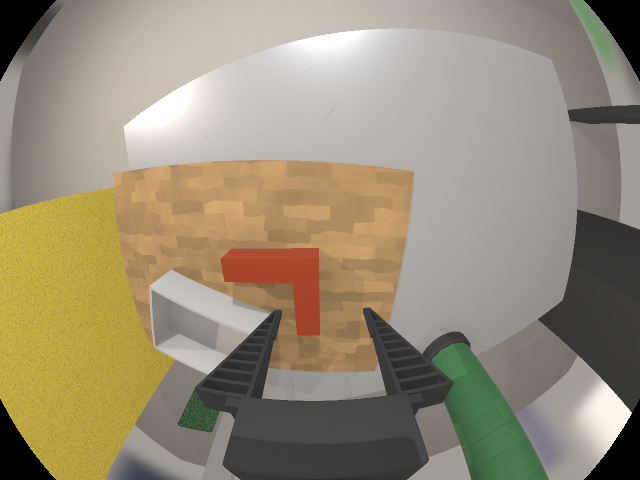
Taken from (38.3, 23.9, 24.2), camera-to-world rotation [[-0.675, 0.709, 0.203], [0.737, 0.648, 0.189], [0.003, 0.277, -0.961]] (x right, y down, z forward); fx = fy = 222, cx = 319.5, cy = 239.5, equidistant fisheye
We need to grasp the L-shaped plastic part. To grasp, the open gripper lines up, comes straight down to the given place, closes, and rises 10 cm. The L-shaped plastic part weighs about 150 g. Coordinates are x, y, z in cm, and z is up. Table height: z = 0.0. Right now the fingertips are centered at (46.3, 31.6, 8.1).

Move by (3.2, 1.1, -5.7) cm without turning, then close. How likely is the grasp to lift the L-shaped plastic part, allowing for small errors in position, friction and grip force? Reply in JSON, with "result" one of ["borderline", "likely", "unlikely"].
{"result": "likely"}

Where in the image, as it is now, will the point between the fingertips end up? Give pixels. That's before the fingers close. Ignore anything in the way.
(309, 305)
